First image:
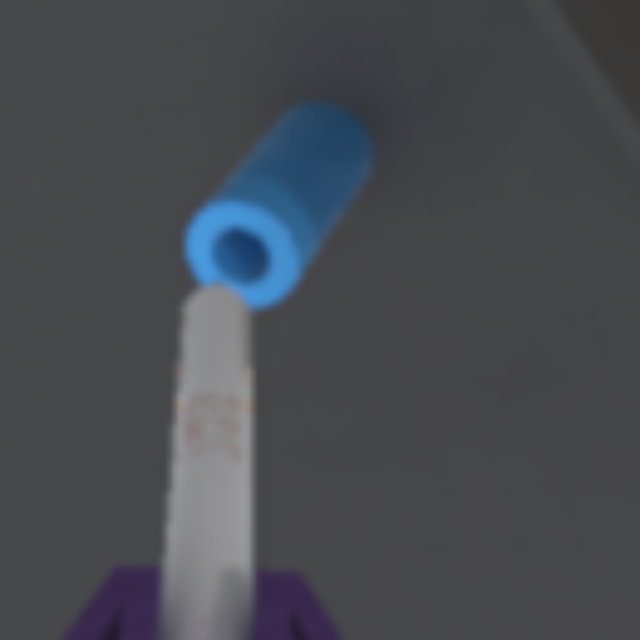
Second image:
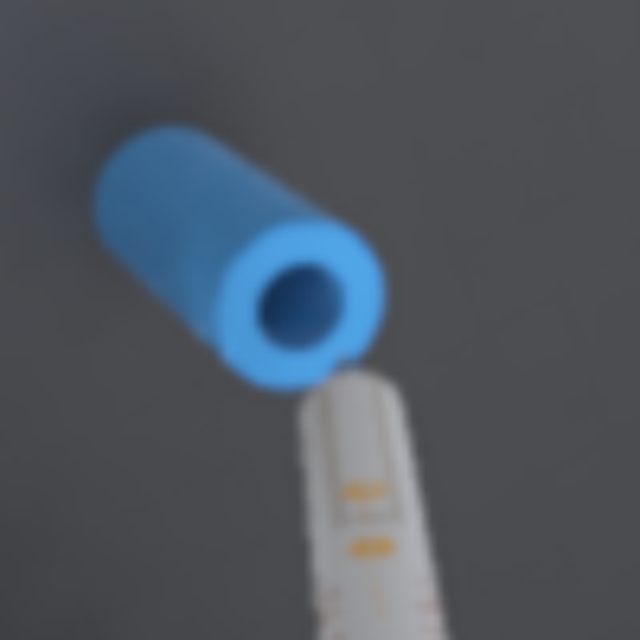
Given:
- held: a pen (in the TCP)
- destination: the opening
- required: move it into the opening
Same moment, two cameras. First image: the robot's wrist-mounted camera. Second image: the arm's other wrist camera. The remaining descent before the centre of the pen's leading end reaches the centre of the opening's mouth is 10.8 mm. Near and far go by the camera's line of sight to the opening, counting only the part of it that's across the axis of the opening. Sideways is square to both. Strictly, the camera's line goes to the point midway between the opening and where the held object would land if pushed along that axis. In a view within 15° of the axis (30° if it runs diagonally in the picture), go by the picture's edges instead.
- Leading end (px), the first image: (217, 283)
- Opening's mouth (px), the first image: (241, 256)
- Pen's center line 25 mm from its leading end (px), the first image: (215, 365)
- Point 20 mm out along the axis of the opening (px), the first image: (188, 324)
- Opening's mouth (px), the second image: (301, 306)
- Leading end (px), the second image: (343, 359)
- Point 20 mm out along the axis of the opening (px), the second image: (393, 377)
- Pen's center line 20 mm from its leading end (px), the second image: (359, 473)
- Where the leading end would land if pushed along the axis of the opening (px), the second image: (296, 322)
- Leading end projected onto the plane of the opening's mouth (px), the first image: (244, 247)

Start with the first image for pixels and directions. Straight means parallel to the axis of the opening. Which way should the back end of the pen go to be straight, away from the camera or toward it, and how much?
Away from the camera, 16 degrees.

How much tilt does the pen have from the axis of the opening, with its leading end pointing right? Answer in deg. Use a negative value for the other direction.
-13

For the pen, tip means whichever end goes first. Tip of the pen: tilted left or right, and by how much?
Left by 13°

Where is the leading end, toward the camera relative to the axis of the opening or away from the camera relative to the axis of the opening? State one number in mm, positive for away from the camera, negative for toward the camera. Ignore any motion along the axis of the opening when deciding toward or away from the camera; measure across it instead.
-1.5

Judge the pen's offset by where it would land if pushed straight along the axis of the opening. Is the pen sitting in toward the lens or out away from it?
in
